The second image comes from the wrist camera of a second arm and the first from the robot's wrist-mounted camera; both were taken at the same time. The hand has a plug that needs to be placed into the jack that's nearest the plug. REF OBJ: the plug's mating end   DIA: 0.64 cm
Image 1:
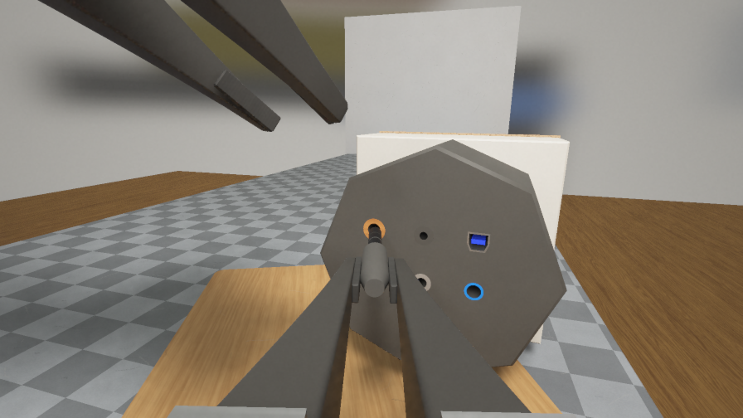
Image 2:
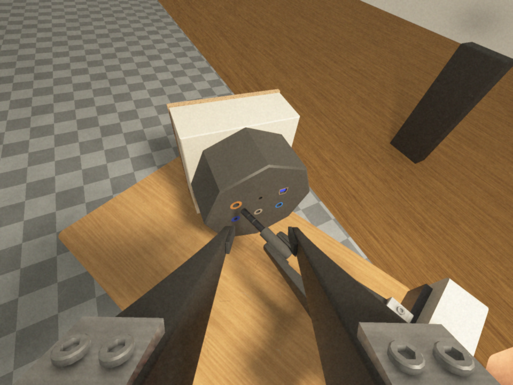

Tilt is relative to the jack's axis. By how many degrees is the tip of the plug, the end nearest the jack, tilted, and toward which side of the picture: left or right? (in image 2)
18.9° to the left
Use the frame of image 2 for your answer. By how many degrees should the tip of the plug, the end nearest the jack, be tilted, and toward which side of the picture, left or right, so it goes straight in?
18.9° to the right
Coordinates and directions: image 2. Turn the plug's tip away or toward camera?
away
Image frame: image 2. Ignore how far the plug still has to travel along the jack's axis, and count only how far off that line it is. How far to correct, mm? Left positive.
3.8 mm
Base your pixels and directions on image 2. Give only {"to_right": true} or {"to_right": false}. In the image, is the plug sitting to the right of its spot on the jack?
{"to_right": true}
